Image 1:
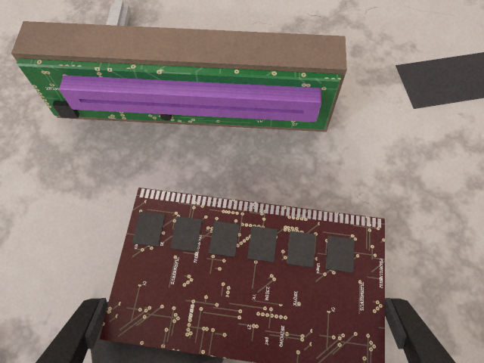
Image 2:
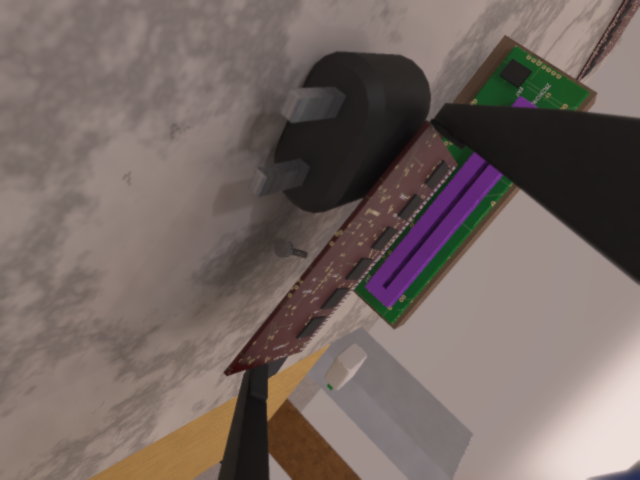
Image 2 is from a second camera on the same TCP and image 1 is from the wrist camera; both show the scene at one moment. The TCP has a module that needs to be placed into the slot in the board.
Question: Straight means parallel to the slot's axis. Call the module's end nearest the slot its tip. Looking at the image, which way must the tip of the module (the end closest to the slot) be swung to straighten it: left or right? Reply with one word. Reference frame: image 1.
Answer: left
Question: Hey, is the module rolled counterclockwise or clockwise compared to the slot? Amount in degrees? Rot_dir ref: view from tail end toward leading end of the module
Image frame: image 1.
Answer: 0 degrees
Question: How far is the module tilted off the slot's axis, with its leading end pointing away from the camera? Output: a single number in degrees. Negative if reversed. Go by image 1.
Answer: -1
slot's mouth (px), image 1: (191, 106)
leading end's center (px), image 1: (259, 203)
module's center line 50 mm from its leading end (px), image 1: (241, 342)
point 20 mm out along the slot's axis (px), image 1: (185, 147)
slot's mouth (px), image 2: (450, 207)
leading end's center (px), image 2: (374, 261)
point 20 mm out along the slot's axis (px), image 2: (441, 204)
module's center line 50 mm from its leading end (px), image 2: (327, 256)
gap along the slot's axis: 42 mm
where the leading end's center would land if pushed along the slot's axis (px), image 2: (403, 258)
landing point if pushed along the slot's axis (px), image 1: (264, 111)
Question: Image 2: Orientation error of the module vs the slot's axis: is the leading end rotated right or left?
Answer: left
